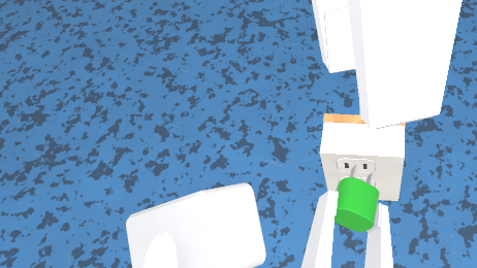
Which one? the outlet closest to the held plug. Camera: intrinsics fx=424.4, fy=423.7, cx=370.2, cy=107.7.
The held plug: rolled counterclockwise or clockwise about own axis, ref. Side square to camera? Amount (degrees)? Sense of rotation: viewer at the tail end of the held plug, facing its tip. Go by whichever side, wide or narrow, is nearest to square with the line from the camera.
Clockwise, 23.4 deg
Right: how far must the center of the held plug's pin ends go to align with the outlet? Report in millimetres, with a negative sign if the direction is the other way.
-5
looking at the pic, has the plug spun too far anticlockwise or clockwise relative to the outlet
clockwise
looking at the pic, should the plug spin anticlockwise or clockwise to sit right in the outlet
anticlockwise
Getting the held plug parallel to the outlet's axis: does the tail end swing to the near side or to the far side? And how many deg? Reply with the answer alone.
Far side, 10.6 deg
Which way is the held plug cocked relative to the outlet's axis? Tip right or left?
Right
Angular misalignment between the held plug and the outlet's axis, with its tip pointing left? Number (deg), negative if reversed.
-7.2
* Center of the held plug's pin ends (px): (362, 170)
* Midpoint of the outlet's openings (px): (355, 166)
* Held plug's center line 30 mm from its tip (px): (354, 208)
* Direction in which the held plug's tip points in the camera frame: [0.17, -0.70, 0.70]
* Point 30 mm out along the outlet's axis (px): (352, 207)
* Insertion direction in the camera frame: [0.06, -0.83, 0.56]
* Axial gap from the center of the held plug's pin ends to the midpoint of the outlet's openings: 3 mm
